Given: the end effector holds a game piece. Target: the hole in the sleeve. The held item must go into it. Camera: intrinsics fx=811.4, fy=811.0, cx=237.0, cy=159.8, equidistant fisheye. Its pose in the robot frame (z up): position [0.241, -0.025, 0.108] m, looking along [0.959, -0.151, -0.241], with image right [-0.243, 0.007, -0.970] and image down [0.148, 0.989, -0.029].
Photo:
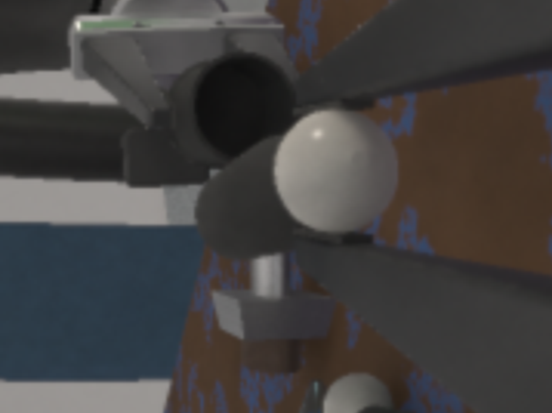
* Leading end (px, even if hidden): (240, 214)
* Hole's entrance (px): (244, 107)
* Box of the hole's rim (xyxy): [194, 56, 292, 158]
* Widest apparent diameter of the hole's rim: 102 px
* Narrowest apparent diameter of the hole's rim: 97 px
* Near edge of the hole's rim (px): (194, 108)
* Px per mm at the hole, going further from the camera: 3.5
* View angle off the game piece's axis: 16 deg
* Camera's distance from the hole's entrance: 22.4 cm
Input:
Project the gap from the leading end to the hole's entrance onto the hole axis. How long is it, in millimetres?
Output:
Hard to tell at this size: probably 0 to 11 mm. A closer look would settle it.
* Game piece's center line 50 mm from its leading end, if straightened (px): (307, 226)
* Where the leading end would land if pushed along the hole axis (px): (236, 213)
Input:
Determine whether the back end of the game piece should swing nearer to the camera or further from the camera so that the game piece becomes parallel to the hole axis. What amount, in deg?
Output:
Further, 1 deg
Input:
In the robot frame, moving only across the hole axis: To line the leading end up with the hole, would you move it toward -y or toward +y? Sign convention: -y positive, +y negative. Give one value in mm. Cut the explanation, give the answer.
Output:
28.9
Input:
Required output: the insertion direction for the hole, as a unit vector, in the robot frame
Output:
[0.99, -0.14, 0.03]
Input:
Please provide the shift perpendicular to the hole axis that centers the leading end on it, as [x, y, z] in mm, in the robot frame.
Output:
[-3.9, -28.9, -1.7]
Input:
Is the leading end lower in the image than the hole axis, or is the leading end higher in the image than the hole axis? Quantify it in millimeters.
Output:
Lower, 28.9 mm
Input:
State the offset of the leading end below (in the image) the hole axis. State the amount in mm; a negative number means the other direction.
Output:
28.9
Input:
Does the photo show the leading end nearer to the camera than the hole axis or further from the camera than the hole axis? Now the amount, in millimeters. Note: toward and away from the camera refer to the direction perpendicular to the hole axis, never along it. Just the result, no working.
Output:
Nearer, 3.6 mm
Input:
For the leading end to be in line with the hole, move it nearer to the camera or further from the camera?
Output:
Further
